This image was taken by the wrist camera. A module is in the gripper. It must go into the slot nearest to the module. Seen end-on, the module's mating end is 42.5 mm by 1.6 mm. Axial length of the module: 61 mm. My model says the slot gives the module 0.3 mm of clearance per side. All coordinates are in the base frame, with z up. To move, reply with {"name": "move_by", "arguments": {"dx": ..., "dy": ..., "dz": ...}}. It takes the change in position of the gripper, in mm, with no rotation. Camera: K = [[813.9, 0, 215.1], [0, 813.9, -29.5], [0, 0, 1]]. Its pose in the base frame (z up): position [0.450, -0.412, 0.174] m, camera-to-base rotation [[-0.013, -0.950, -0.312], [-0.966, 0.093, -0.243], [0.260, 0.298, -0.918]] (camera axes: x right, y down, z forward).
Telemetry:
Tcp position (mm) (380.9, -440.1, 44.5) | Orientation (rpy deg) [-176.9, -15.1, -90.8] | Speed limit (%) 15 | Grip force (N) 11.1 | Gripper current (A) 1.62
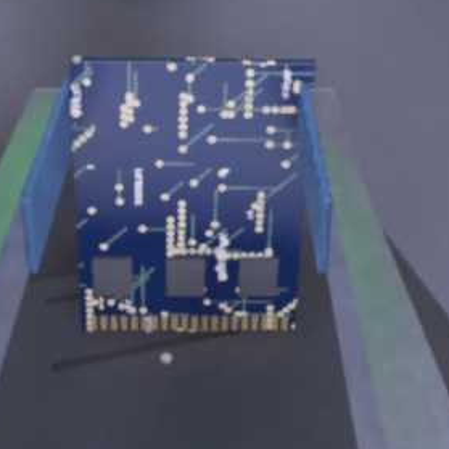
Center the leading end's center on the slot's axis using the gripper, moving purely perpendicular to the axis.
{"name": "move_by", "arguments": {"dx": 0.0, "dy": 5.6, "dz": 1.4}}
